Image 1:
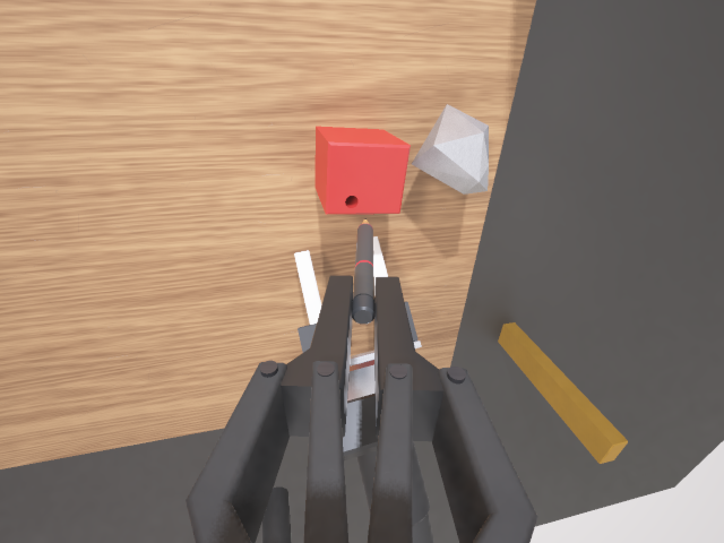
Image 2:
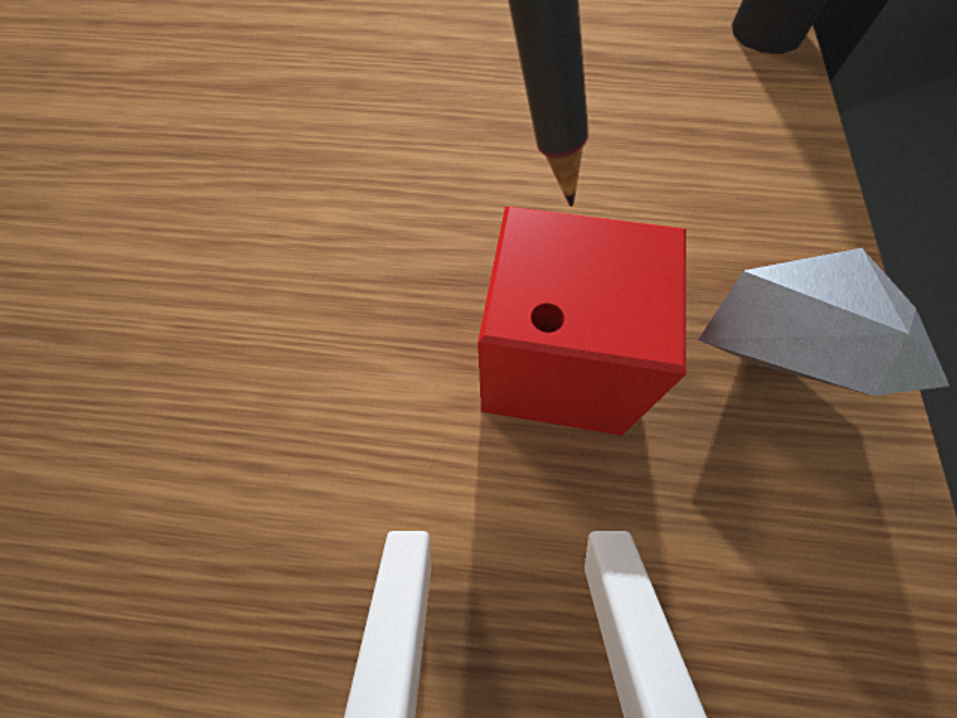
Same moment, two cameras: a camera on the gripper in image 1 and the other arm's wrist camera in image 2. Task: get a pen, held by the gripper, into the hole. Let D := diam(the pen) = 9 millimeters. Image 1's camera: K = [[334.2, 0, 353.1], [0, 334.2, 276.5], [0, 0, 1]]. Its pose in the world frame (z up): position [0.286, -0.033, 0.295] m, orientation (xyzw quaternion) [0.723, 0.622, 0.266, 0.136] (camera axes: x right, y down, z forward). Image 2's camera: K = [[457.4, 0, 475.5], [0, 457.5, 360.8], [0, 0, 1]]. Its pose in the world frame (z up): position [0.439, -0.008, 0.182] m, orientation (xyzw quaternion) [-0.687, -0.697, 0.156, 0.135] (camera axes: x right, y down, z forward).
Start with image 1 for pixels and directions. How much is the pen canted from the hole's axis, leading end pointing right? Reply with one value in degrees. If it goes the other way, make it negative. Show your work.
Leading end at (365, 218)
50 mm back along its center line: (364, 259)
If it were straight, that would be at (390, 257)
The difference has a component of 25.0 px left
At about 1.97 px/mm, that's 25.0 / 1.97 = 12.7 mm
Its tail end leans asin(12.7 / 50) = 15° that way, so its leading end points right
Answer: 15
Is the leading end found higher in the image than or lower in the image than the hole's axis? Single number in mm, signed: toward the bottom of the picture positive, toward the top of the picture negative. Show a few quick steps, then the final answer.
Leading end at (365, 218), hole at (351, 201)
Gap along the axis ≈ 40.8 mm
Pushed straight in, it lands at (351, 196)
Its miss has a component of 5.0 px toward the top of the picture
Scale that way ≈ 1.34 px/mm
Offset = 5.0 / 1.34 = 3.7 mm
Answer: -3.7
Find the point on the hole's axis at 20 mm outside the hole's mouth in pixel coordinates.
(358, 212)
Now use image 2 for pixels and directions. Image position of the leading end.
(571, 204)
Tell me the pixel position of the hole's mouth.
(547, 317)
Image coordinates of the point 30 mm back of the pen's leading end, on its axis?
(551, 63)
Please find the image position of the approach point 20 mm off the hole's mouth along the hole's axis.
(557, 277)
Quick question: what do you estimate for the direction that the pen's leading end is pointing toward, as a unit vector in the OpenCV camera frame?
[0.28, 0.40, 0.87]
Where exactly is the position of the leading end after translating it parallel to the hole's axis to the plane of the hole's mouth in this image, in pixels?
(547, 306)
